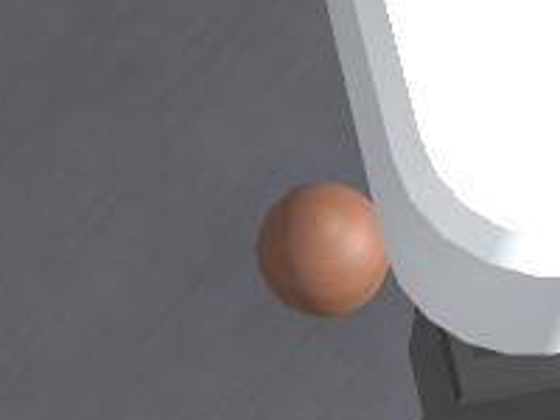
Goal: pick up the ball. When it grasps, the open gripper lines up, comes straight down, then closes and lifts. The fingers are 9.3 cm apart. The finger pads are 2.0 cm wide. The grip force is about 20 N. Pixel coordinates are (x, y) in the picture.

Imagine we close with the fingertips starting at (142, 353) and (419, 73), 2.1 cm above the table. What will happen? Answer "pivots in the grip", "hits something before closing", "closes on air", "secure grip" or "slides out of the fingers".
slides out of the fingers
